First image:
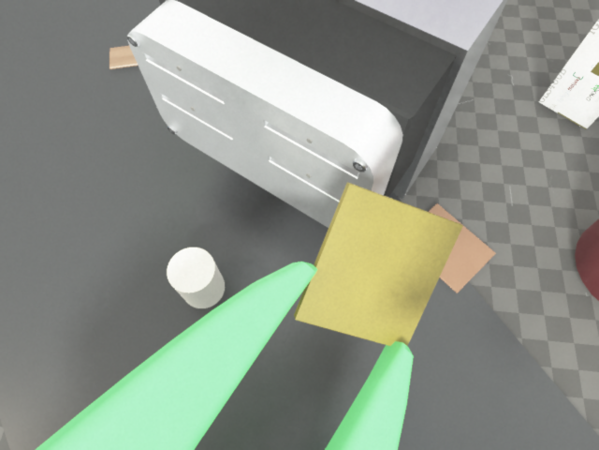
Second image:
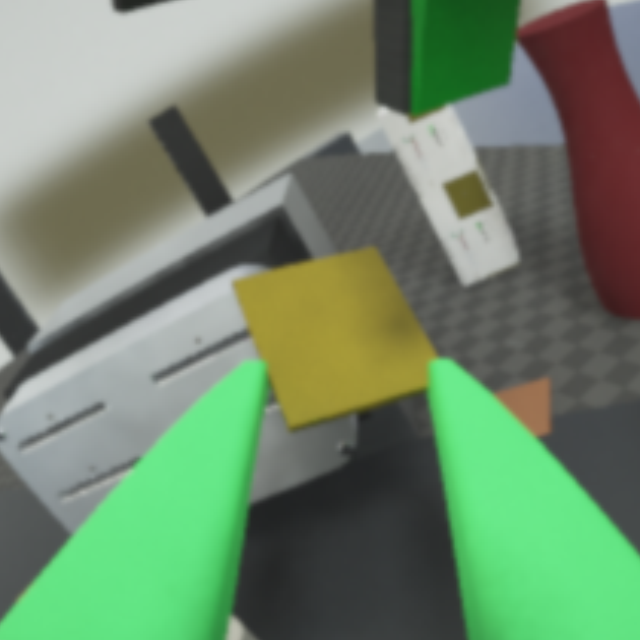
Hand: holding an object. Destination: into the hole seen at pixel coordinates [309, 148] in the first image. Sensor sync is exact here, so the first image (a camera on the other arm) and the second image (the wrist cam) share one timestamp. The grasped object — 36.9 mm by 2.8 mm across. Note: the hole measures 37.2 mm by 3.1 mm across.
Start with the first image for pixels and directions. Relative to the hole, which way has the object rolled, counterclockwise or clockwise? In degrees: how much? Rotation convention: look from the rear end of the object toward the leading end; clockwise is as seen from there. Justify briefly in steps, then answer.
Across its leading end, its midline runs from (348, 182) to (460, 224)
Matched to the hole, that would run from (347, 180) to (470, 230)
So it's rolled about 28° clockwise
Final answer: Clockwise, 28°
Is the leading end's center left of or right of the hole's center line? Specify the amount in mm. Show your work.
Leading end at (406, 204), hole at (309, 148)
Gap along the axis ≈ 7.4 mm
Pushed straight in, it lands at (418, 185)
Its miss has a component of 109.5 px right
Scale that way ≈ 3.21 px/mm
Offset = 109.5 / 3.21 = 34.1 mm
Final answer: Right, 34.1 mm
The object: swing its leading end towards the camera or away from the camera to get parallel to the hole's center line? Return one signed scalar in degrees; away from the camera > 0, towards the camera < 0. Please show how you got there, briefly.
If it were straight, the object would be seen about 60° from end-on
It's seen about 93° from end-on
Its rear end leans 93 - 60 = 33° away from the camera, so its leading end points towards the camera
Final answer: 33
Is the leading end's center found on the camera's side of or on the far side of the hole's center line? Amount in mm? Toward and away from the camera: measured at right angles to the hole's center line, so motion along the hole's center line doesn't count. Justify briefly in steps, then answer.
The first image: leading end at (406, 204), hole at (309, 148)
The second image: leading end at (304, 265), hole at (207, 353)
Let g be the gap along the axis, d the offset away from the first image's camera, and s the offset to the right in the first image
s ≈ 34.1 mm
In the first image it looks -5.4 mm out along the axis: 0.88 g + 0.48 d - 0.06 s = -5.4
In the second image it looks 14.7 mm across the axis (right is positive): 0.61 d + 0.79 s = 14.7
Solving: g = 7.1 mm, d = -20.1 mm
Final answer: Camera's side, 20.1 mm
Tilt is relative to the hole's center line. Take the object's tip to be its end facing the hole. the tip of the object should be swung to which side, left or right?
right
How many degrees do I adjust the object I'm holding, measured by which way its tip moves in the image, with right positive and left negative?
14°
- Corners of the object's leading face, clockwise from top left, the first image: (347, 181), (458, 223), (463, 225), (349, 183)
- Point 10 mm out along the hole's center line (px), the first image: (292, 169)
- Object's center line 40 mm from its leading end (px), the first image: (353, 327)
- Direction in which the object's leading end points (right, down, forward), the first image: [0.35, -0.92, -0.19]
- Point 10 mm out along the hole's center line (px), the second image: (201, 371)
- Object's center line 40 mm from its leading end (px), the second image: (368, 398)
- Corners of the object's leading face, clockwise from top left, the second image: (231, 279), (374, 245), (373, 253), (231, 287)
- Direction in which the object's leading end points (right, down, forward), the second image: [-0.36, -0.76, 0.54]
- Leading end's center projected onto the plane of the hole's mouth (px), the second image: (306, 255)
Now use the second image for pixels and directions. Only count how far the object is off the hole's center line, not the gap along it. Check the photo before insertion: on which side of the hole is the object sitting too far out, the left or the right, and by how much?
The right, 18.0 mm
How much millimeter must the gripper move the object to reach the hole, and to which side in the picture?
18.0 mm to the left
